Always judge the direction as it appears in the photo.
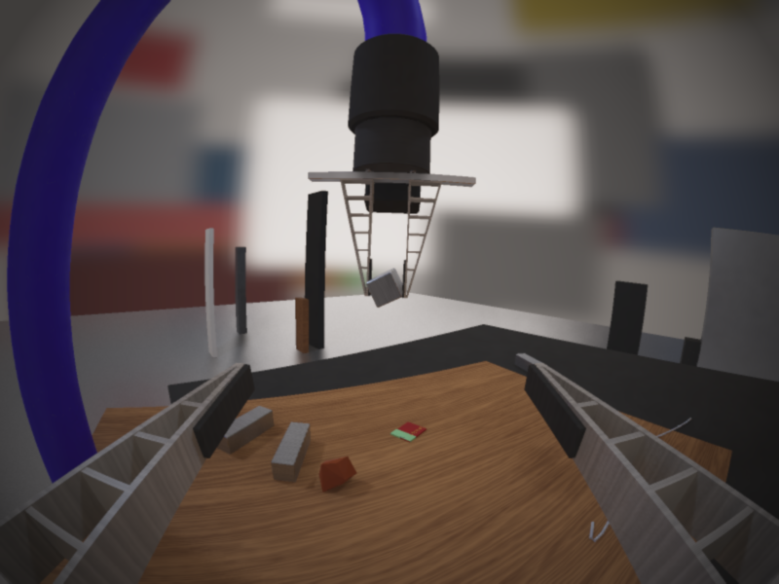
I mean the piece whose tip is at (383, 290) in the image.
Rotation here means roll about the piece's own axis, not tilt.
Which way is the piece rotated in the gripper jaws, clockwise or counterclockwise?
counterclockwise

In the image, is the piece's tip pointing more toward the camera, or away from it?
toward
